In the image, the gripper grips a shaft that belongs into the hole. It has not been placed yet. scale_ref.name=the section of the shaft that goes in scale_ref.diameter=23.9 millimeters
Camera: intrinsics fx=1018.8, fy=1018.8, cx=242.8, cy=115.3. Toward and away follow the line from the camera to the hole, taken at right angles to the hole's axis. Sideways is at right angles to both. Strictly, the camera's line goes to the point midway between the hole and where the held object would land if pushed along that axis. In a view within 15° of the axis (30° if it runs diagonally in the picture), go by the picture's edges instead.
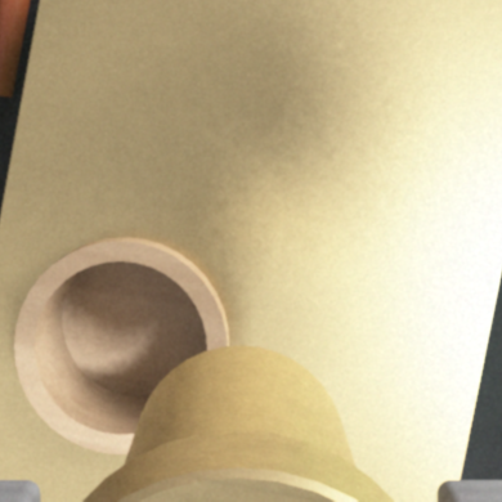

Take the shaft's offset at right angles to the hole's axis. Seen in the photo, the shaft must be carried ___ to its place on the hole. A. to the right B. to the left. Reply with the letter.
B
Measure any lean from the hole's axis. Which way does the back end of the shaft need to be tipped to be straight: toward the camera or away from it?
The back end needs to be tipped away from the camera.
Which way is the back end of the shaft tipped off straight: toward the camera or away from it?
The back end is tipped toward the camera.
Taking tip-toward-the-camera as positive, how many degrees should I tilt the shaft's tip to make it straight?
2 degrees
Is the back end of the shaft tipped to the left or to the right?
right
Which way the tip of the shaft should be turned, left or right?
It should be turned to the right.
